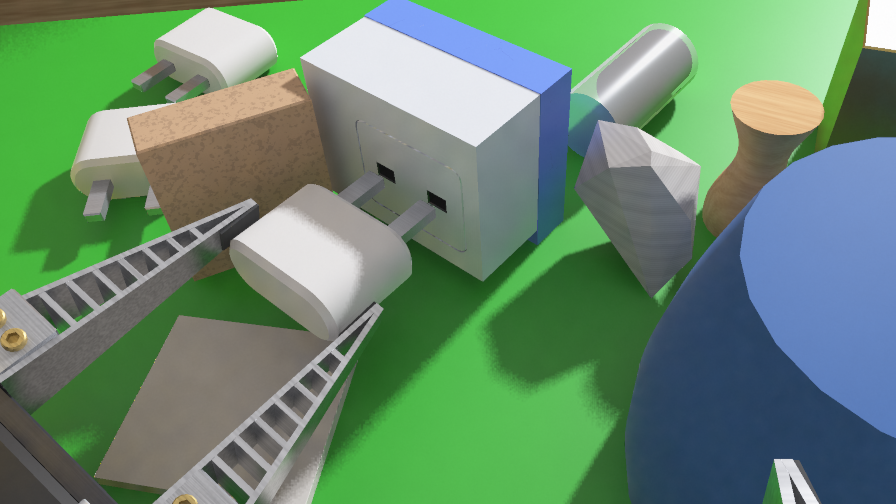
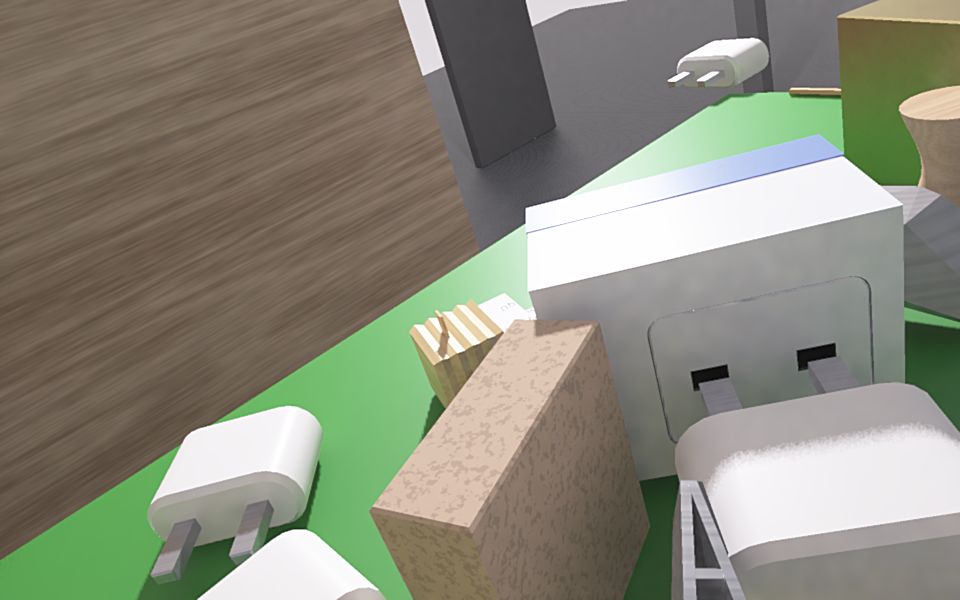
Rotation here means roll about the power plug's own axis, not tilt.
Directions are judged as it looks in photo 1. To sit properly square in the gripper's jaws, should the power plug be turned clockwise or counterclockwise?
Clockwise
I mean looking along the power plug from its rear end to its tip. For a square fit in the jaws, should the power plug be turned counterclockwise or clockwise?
Clockwise
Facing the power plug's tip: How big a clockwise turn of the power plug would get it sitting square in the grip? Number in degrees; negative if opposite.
-16.6
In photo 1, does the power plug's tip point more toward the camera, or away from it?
Away
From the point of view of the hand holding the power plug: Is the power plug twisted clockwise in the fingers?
No
